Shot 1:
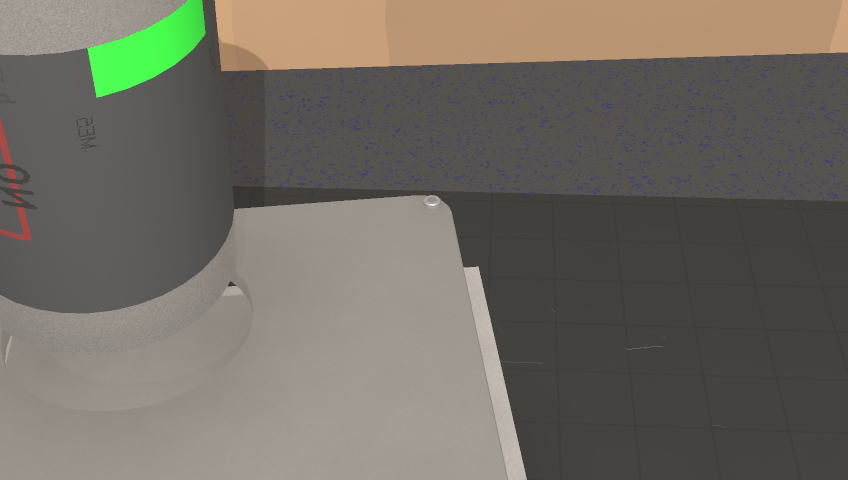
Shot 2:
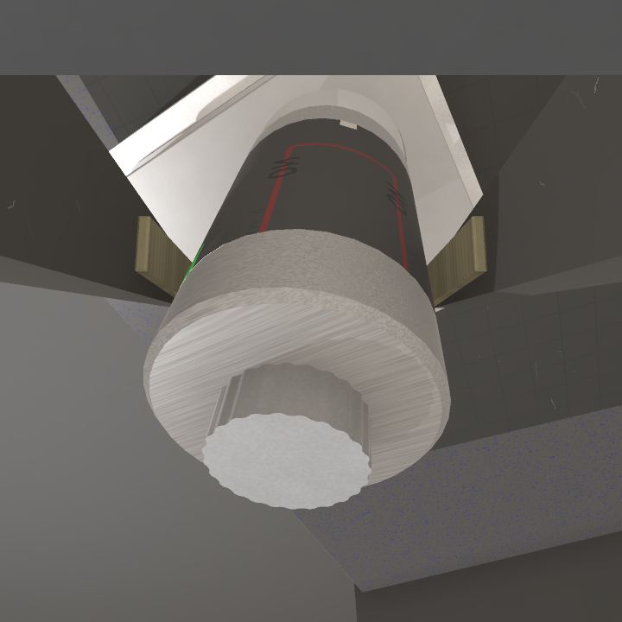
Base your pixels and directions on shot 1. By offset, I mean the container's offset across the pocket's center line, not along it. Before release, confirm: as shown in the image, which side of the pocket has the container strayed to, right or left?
Left
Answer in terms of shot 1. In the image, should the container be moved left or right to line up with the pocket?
Right
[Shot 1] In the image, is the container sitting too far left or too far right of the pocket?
Left
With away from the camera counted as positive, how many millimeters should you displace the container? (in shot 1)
1.9 mm
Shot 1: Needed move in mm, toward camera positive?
-1.9 mm
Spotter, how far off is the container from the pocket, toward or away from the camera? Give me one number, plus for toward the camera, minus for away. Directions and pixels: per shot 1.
+1.9 mm
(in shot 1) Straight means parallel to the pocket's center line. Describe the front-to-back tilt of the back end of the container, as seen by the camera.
Leaning toward the camera
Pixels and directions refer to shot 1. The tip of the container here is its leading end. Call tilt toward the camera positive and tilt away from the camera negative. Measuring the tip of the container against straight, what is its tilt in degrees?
-7.6°
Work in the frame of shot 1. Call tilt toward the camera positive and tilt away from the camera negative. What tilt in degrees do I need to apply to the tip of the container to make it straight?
+7.6°
